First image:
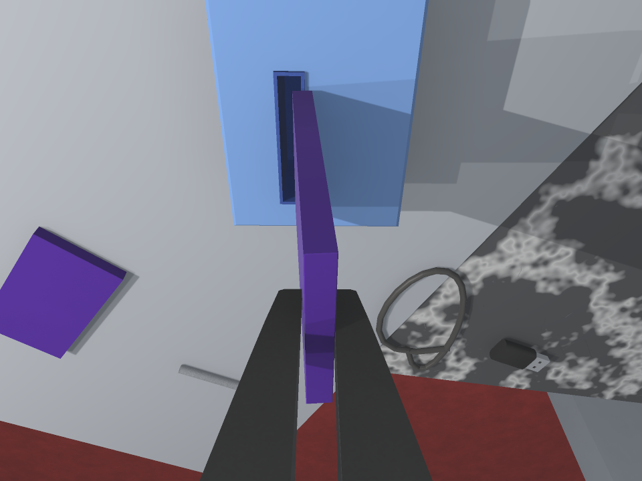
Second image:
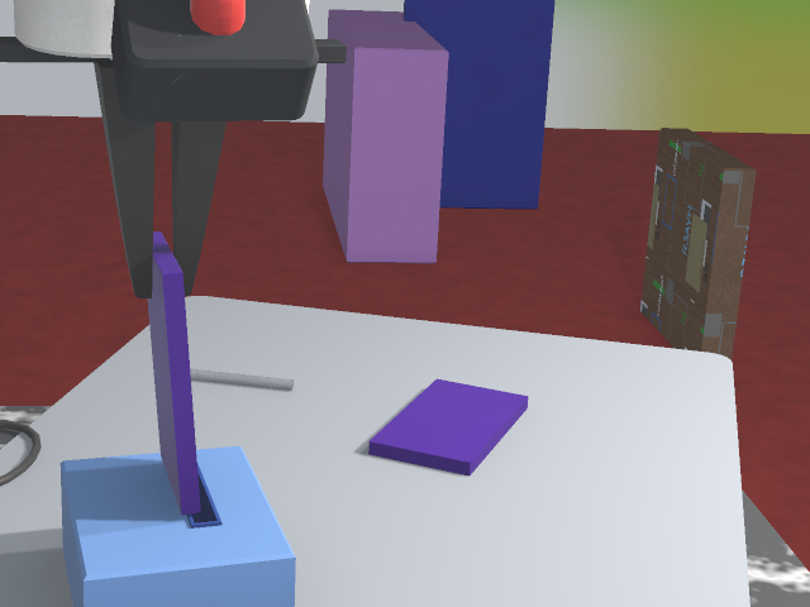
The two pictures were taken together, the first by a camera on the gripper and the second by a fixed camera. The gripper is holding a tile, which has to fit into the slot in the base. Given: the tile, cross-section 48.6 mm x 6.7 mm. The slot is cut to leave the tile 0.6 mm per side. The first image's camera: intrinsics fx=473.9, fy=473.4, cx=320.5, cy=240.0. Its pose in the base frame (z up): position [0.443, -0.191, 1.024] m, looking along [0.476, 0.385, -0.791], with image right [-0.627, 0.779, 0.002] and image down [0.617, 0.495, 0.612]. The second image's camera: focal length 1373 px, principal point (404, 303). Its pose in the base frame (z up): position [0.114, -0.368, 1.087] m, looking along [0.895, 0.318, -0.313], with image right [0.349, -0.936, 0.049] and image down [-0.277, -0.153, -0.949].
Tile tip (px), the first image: (303, 155)
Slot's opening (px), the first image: (291, 144)
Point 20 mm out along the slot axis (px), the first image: (288, 171)
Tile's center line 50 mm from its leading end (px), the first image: (310, 237)
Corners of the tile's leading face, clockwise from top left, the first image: (292, 90), (312, 90), (312, 210), (295, 210)
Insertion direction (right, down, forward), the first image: [0.00, -0.61, 0.79]
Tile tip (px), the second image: (180, 483)
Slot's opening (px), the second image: (193, 490)
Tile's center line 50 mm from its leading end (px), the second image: (169, 354)
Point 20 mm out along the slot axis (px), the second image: (194, 439)
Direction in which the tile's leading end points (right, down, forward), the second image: [0.02, 0.94, 0.34]
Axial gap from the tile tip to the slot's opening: 1.5 mm
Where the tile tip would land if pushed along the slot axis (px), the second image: (180, 487)
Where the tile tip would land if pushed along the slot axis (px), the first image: (303, 153)
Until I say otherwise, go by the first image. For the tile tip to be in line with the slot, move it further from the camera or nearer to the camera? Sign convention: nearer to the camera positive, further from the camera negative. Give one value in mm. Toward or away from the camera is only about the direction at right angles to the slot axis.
3.3
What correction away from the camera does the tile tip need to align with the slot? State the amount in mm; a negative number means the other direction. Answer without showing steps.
-3.3
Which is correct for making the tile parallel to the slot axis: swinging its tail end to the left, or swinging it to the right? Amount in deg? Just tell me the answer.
Left, 4°
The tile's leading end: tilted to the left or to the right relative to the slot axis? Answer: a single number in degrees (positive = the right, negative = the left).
-4
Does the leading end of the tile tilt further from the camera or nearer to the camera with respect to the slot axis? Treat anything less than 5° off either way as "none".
none
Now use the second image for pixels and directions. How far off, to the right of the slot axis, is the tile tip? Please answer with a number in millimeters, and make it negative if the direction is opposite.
-4.9
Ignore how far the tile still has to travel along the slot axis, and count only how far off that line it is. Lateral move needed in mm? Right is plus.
4.9 mm
